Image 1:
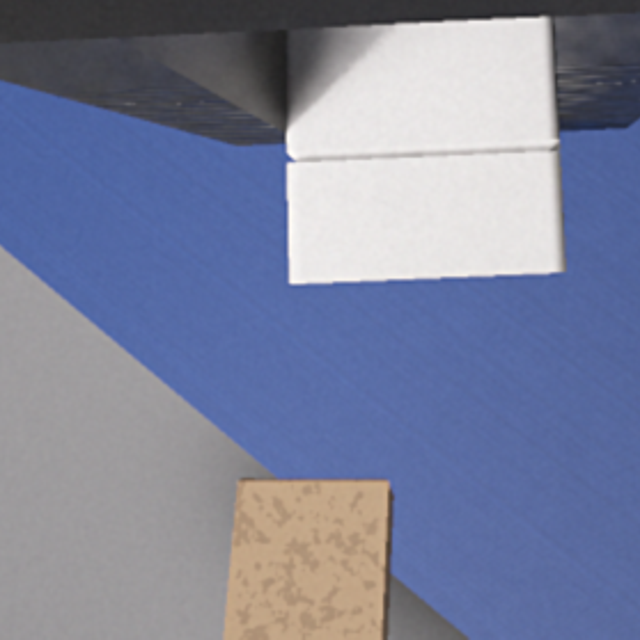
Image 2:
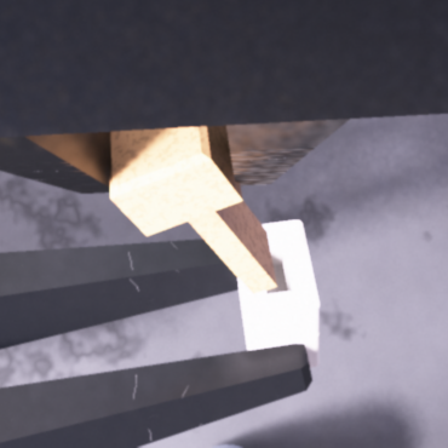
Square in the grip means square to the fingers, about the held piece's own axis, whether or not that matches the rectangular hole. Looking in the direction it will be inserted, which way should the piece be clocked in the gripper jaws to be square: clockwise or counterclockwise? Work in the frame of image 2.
Clockwise

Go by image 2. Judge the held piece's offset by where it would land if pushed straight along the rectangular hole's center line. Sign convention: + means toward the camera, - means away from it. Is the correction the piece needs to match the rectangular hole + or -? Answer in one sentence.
The correction is -.

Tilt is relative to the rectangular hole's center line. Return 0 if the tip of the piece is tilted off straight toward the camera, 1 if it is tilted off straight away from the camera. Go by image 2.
1

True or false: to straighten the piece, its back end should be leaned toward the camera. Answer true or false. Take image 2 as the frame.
false

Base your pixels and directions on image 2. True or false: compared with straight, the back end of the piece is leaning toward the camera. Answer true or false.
true

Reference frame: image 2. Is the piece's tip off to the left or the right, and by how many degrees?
The right, 20°

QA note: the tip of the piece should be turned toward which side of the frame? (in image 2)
Left

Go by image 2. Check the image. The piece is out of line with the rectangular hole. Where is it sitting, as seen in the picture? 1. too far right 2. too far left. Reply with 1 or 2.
2

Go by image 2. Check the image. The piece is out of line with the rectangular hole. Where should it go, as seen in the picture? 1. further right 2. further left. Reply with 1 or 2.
1

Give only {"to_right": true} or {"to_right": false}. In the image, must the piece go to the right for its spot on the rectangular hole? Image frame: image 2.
{"to_right": true}
